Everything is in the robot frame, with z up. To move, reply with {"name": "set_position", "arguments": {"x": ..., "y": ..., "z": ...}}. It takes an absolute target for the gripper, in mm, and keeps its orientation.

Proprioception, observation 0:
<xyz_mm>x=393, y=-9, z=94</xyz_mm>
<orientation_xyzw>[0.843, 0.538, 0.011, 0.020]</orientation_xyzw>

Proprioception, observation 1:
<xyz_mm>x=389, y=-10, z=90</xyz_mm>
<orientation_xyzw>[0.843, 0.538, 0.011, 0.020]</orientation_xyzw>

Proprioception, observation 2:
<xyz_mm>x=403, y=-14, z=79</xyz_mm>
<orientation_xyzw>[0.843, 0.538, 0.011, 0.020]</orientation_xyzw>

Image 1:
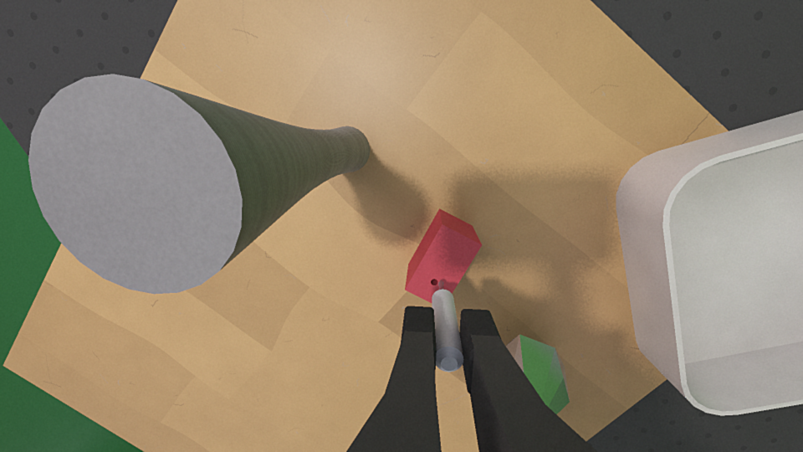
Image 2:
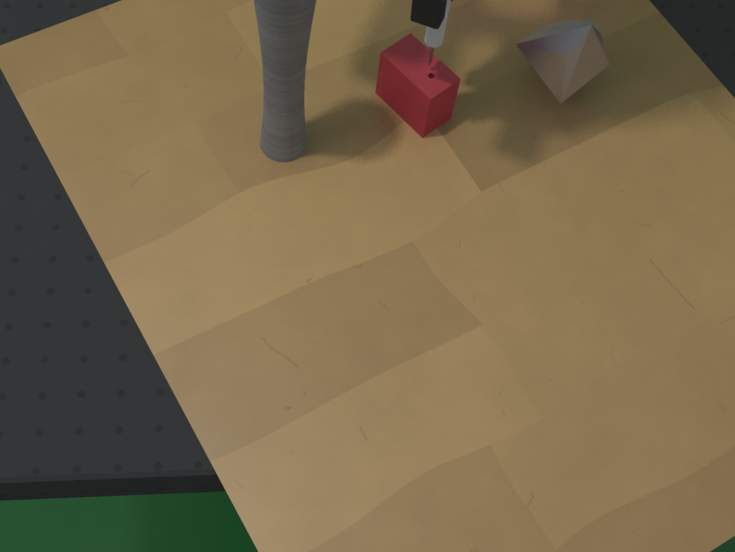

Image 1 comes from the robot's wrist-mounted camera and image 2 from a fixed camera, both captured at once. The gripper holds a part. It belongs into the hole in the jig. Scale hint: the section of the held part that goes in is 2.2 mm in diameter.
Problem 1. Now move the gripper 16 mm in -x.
{"name": "set_position", "arguments": {"x": 387, "y": -14, "z": 79}}
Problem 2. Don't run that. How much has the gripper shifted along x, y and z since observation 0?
x=10, y=-5, z=-15
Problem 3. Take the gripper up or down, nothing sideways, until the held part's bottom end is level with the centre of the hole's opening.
{"name": "set_position", "arguments": {"x": 403, "y": -14, "z": 75}}
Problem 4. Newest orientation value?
[0.843, 0.538, 0.011, 0.020]
